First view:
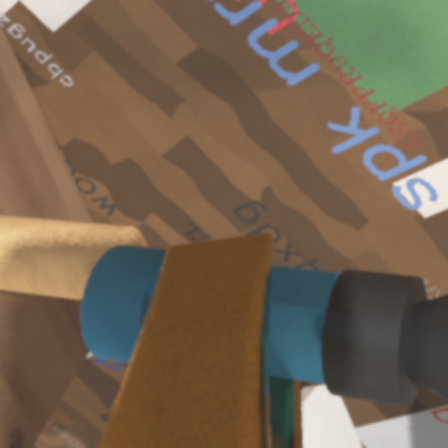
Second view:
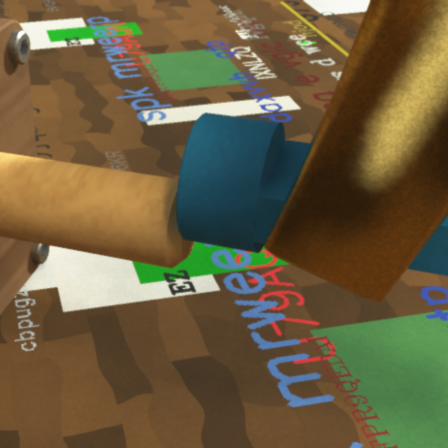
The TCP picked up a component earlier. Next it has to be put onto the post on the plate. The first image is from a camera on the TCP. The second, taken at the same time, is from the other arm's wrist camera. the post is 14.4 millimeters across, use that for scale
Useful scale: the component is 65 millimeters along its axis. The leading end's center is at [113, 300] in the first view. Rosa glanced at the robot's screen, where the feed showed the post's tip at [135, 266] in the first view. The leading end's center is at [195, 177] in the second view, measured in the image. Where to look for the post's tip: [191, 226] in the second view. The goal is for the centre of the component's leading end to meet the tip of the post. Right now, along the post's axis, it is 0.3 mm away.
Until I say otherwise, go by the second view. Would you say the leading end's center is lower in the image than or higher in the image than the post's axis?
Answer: Higher
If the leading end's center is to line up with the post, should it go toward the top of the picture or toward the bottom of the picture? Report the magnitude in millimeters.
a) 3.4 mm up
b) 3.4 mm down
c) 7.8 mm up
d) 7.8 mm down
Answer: d
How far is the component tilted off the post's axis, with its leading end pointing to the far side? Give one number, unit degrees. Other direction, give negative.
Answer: 1
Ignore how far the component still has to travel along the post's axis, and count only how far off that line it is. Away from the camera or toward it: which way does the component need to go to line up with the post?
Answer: away
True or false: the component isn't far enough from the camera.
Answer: True
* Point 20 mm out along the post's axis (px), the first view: [231, 276]
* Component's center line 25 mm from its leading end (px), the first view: [239, 317]
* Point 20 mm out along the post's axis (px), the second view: [316, 248]
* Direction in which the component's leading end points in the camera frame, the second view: [-0.93, -0.19, 0.31]
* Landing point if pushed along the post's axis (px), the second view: [193, 176]
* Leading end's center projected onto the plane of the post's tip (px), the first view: [111, 300]
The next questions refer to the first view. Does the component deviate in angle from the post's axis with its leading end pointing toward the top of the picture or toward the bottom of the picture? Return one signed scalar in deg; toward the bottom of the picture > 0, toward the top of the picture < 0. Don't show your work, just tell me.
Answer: 0
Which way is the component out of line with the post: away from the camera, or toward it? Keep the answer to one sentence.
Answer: It is out of line toward the camera.
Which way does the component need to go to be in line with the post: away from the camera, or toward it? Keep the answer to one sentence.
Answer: It needs to go away from the camera.
